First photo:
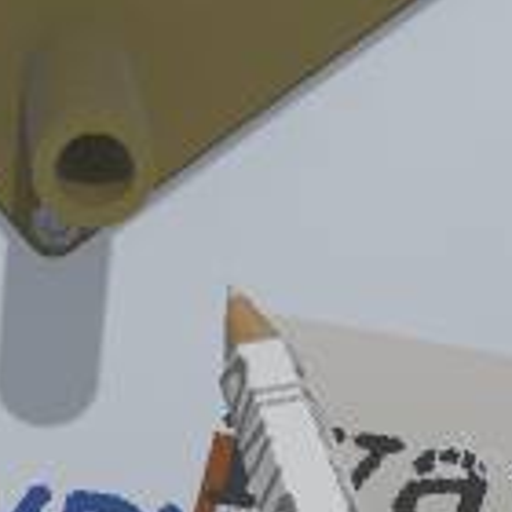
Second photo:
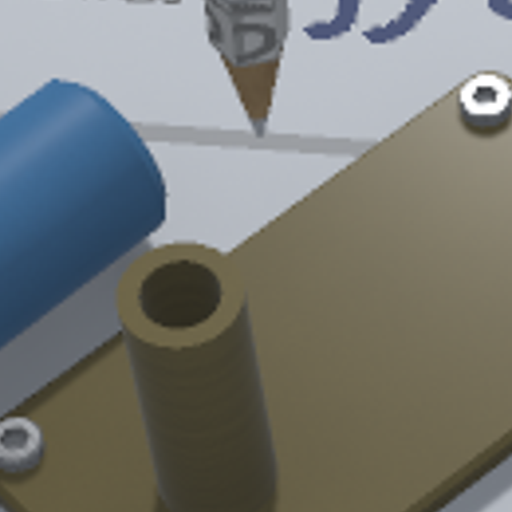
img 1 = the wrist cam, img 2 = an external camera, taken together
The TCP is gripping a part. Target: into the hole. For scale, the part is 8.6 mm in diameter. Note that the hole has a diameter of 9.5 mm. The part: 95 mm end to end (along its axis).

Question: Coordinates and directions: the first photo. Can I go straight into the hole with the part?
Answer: Not yet. Tilt the part's back end 4.0° towards the camera, pivoting on its leading end. Shift the part 1.15 cm left and 0.46 cm towards the camera. Then guide it straight in.

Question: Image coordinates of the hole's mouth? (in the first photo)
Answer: [94, 170]

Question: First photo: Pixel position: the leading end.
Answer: [231, 285]

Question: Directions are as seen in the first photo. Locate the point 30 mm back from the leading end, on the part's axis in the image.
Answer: [284, 435]

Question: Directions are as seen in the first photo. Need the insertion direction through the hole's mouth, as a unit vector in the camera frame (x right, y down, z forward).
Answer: [0.03, -0.52, 0.86]

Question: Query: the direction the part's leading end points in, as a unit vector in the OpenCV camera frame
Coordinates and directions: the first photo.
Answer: [-0.01, -0.57, 0.82]

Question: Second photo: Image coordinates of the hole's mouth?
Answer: [180, 294]

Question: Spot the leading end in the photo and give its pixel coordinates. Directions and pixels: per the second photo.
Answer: [260, 133]

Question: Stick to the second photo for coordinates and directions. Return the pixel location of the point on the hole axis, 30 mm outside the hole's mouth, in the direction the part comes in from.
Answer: [147, 136]

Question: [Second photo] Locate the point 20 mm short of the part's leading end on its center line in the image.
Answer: [248, 27]

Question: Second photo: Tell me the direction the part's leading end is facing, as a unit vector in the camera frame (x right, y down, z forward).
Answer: [-0.03, 0.48, 0.88]

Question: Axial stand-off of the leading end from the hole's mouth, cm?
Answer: 3.10 cm

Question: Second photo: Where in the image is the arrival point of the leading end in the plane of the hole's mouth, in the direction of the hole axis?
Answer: [288, 297]

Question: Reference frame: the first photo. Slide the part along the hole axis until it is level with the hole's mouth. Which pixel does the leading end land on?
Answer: [197, 182]
